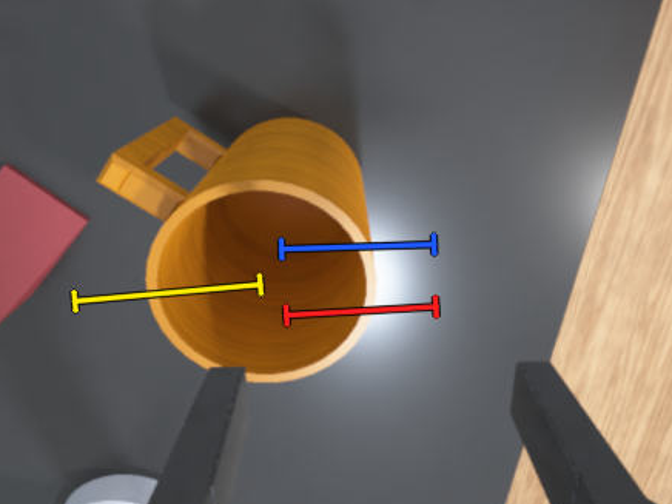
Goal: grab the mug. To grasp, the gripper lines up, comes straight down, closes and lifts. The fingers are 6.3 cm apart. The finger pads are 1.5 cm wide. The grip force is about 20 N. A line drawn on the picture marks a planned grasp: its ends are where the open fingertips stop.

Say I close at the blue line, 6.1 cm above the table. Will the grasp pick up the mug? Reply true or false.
true
